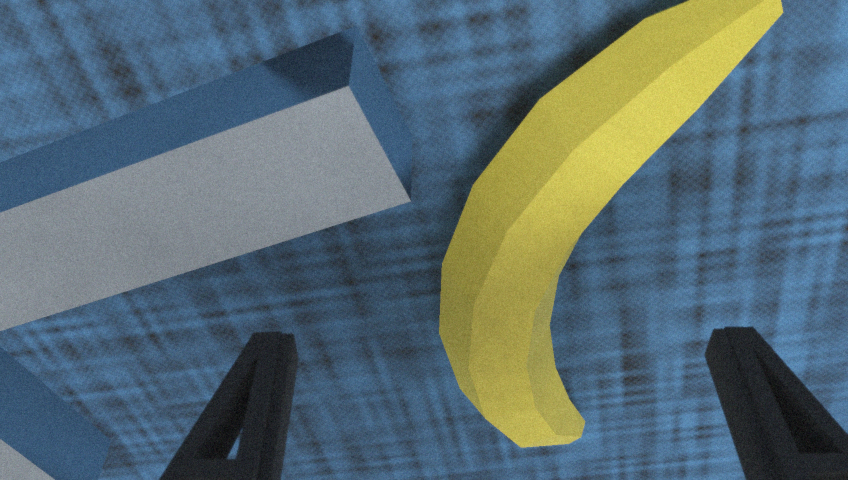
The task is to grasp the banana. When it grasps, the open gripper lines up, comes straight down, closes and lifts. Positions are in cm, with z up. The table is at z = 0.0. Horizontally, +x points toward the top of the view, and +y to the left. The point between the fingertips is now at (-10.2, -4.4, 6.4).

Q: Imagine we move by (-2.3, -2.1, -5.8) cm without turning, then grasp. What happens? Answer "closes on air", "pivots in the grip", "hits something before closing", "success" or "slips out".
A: success
